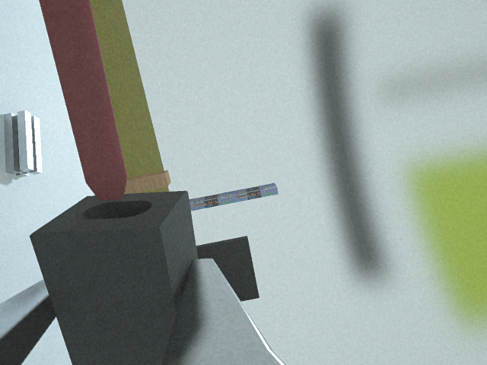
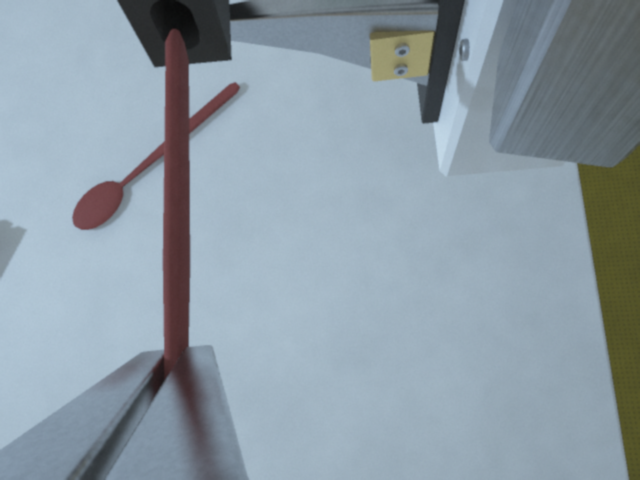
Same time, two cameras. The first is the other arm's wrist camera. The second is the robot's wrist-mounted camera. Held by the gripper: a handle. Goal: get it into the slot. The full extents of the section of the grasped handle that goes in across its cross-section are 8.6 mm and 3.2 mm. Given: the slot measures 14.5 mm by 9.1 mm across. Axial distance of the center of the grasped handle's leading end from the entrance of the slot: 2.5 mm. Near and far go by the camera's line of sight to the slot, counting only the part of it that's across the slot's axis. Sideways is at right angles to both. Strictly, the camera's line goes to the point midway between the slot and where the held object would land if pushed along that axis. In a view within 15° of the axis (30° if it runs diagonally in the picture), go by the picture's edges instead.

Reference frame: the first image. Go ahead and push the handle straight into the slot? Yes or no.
Yes. It's lined up and straight, so guide it straight in.
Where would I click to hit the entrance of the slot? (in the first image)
x=117, y=209
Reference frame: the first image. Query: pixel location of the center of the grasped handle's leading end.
x=111, y=198
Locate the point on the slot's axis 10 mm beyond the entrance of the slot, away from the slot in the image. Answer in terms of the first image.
x=106, y=163
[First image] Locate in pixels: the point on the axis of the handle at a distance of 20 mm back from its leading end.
x=87, y=99
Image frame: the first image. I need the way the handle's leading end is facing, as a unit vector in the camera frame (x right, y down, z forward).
[0.09, 0.94, 0.32]
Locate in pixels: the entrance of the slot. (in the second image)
x=176, y=26
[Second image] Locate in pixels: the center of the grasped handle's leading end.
x=177, y=38
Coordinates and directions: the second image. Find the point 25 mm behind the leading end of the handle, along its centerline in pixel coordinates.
x=177, y=134
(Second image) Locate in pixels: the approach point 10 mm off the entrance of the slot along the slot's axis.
x=176, y=62
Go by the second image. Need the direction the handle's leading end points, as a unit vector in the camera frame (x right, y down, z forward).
[-0.10, -0.95, 0.31]
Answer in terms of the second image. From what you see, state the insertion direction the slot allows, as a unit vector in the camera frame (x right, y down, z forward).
[-0.10, -0.95, 0.31]
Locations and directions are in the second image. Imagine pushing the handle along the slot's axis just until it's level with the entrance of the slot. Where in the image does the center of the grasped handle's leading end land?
x=177, y=29
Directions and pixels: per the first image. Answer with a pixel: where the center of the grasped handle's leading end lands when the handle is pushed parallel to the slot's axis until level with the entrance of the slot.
x=113, y=209
